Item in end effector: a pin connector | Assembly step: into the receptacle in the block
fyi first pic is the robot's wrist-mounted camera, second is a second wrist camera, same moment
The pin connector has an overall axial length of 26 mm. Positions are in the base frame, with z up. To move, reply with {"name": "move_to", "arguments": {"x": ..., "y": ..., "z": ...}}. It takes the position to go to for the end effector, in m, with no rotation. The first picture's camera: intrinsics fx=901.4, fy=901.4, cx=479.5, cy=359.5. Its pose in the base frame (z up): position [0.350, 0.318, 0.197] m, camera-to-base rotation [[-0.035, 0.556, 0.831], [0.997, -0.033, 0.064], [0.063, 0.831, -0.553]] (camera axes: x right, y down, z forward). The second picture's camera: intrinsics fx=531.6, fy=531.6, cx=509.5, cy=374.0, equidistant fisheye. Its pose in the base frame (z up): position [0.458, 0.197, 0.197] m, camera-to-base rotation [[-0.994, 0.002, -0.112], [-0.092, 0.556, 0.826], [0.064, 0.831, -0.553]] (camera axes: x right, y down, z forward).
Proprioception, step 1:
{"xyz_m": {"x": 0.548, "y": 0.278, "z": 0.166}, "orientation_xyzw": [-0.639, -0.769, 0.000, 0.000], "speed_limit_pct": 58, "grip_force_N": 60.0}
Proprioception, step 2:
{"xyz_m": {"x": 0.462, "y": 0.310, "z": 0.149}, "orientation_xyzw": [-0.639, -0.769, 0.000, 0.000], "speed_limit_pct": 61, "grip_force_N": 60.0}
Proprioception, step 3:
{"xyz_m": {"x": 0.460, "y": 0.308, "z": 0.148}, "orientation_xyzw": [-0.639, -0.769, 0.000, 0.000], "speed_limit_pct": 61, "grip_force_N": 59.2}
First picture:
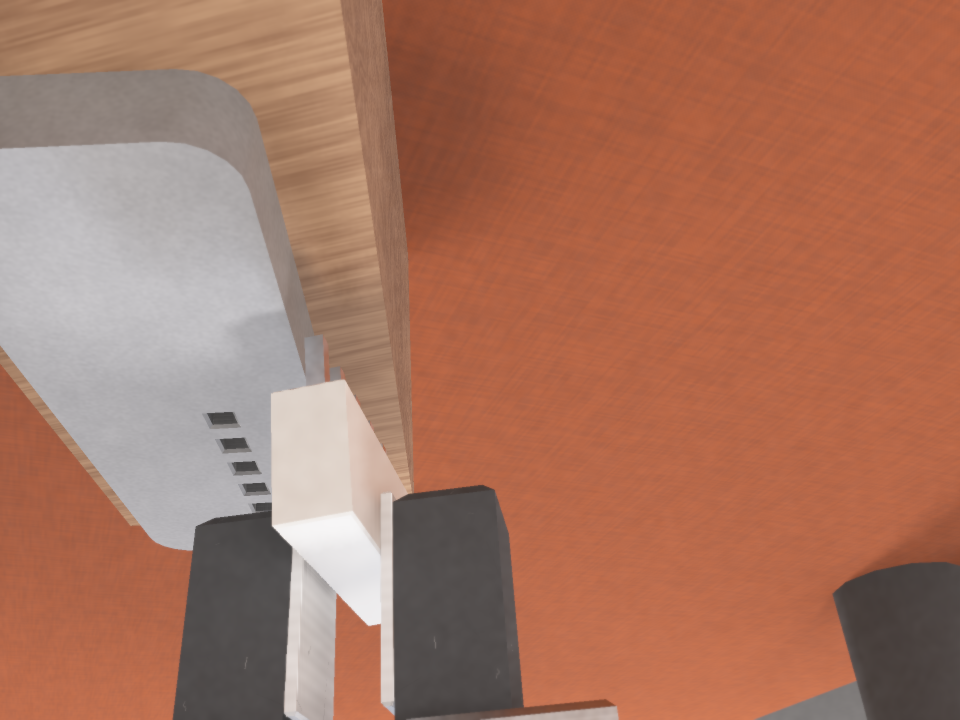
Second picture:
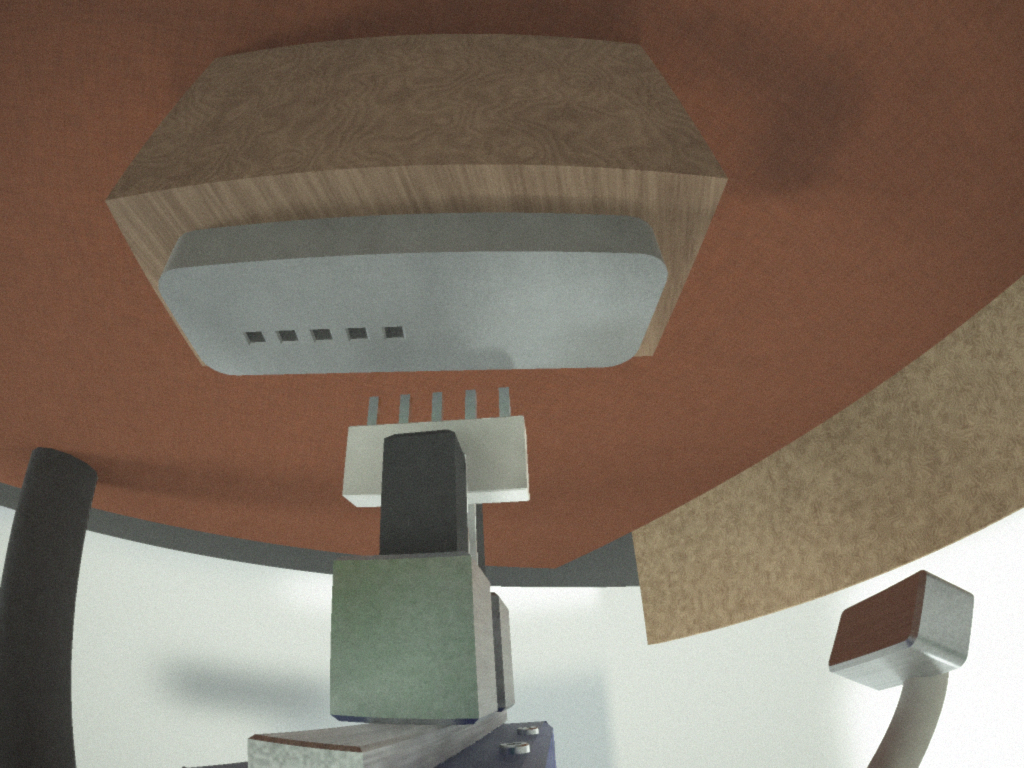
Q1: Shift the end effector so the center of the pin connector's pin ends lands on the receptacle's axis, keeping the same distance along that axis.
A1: {"name": "move_to", "arguments": {"x": 0.485, "y": 0.288, "z": 0.148}}
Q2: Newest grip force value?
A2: 59.2 N
